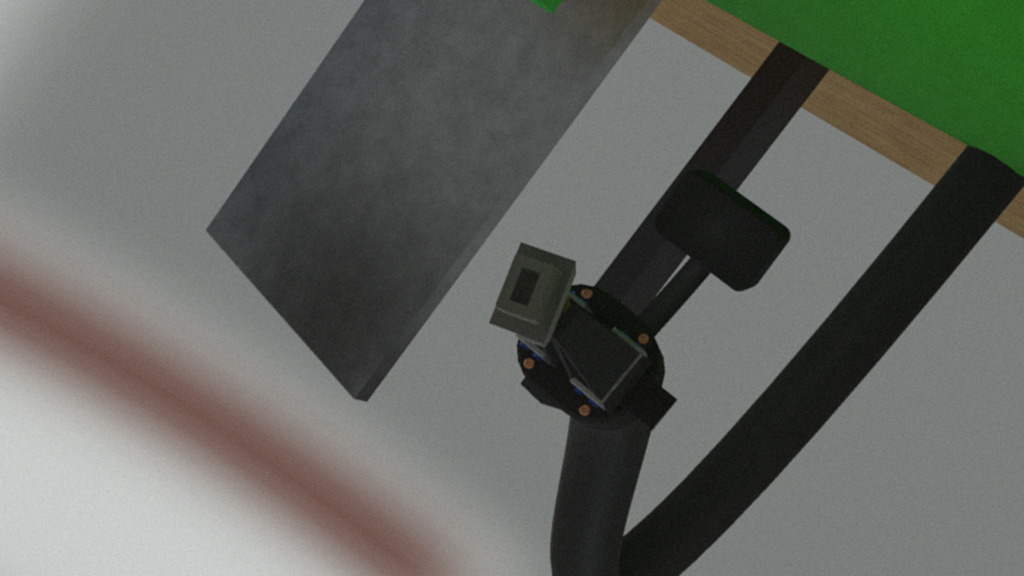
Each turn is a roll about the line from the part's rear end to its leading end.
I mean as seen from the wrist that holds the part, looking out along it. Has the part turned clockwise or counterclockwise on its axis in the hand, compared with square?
clockwise
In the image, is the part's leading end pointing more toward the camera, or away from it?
toward
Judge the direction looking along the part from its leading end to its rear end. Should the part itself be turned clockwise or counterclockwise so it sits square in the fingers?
clockwise
